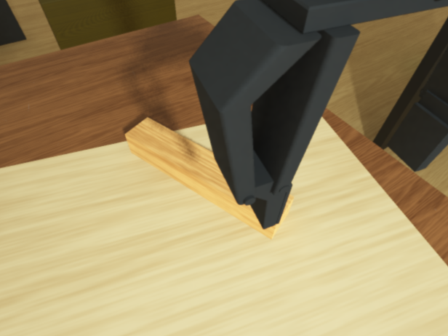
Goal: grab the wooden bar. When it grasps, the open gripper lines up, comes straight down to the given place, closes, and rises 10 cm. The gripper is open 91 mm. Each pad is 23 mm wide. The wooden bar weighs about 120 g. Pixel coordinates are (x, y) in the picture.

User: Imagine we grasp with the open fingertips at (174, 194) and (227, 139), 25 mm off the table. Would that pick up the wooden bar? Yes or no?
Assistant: Yes
